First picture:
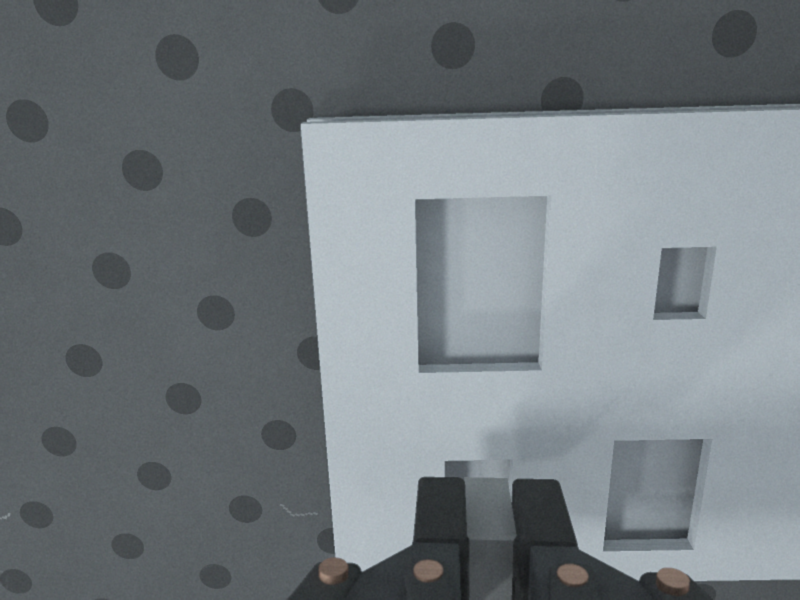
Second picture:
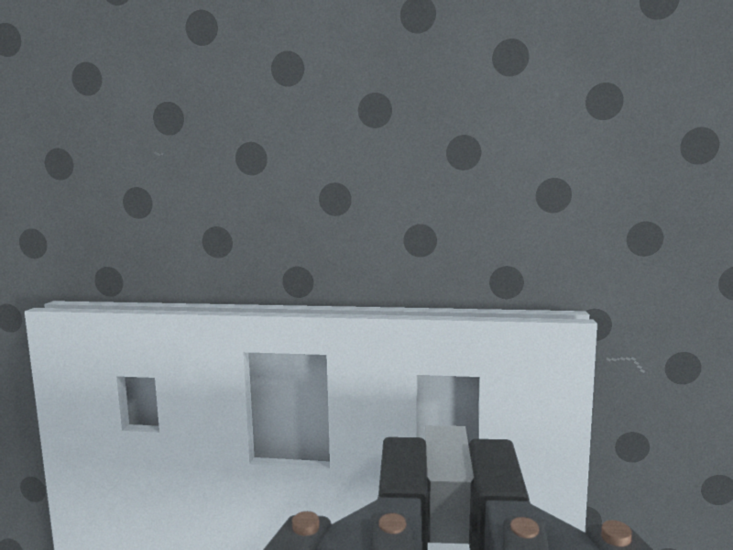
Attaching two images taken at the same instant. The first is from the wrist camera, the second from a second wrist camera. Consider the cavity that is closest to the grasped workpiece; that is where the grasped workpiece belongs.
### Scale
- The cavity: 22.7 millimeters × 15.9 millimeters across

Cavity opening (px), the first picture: (477, 500)
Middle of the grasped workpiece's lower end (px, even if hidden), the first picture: (485, 508)
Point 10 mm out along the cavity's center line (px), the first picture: (482, 529)
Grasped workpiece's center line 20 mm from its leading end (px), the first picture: (490, 568)
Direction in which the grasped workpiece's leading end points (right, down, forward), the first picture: [0.07, -0.27, 0.96]
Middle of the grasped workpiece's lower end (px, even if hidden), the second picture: (444, 454)
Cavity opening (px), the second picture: (447, 418)
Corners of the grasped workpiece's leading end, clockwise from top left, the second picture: (427, 426), (462, 427), (461, 481), (427, 480)
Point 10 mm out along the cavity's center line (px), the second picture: (447, 435)
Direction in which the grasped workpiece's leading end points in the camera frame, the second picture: [0.07, -0.27, 0.96]
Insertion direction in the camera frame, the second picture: [0.14, -0.19, 0.97]
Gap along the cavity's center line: 9 mm
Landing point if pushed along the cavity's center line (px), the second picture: (445, 437)
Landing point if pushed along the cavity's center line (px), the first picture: (480, 482)
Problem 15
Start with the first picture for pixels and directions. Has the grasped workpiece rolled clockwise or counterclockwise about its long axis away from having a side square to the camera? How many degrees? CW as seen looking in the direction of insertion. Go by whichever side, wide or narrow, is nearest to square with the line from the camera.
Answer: Clockwise, 5°
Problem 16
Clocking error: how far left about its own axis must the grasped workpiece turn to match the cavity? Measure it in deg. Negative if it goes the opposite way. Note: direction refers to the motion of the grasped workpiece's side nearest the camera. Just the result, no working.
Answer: 0
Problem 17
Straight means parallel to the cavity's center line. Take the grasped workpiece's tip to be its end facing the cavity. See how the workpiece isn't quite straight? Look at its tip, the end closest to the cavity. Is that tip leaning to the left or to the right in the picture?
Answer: Right
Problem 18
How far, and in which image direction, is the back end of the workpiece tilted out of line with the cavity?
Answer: 3° to the left
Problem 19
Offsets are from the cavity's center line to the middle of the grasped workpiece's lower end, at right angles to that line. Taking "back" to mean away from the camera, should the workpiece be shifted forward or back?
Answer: back
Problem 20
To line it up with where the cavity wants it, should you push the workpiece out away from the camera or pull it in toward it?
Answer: Push out
